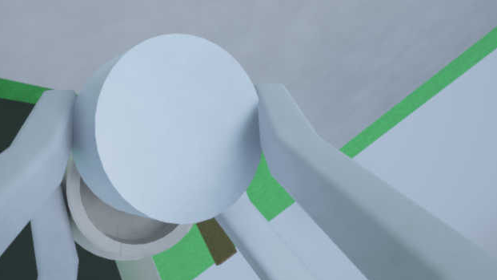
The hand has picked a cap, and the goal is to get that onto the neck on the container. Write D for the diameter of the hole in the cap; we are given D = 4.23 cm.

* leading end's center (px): (148,131)
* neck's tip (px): (138,183)
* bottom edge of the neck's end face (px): (137,255)
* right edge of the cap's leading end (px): (217,133)
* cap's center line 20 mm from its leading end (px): (178,126)
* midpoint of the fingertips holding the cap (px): (165,105)
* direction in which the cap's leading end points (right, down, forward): [-0.44, 0.21, 0.87]
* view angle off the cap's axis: 22°

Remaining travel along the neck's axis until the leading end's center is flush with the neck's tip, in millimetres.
Hard to tell from nearly end-on: roughly 5 to 21 mm. A side view would help.
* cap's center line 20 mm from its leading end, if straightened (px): (160,126)
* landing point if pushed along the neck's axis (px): (145,132)

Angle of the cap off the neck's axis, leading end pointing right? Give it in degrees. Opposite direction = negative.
-13

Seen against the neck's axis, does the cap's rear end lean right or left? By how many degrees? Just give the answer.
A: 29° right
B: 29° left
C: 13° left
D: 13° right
D

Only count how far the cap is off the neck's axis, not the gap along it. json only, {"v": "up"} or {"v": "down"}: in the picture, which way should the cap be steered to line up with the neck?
{"v": "down"}

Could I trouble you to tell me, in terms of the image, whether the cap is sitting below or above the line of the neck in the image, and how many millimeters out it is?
Above, 15 mm
